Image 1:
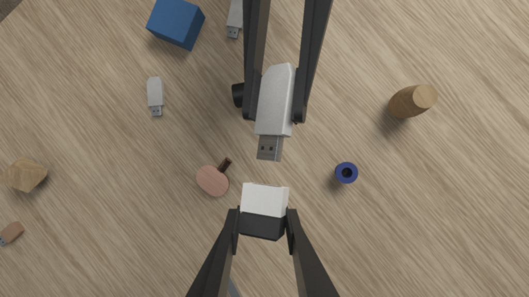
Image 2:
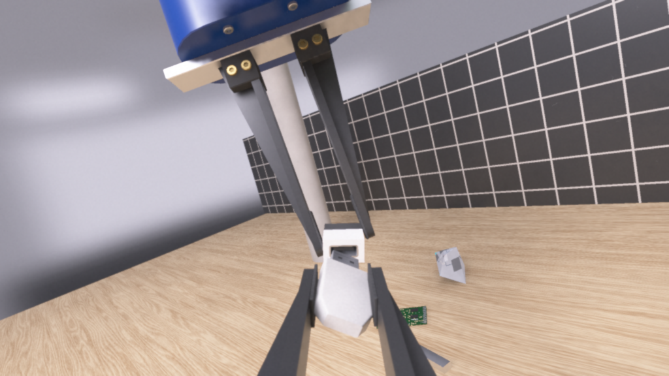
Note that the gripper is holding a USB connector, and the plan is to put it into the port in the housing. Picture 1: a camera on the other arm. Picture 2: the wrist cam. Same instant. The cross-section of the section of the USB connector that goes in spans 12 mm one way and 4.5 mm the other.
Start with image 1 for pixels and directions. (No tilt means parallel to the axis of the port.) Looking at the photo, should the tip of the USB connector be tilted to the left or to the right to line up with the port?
To the right.

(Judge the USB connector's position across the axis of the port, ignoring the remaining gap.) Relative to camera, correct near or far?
Far
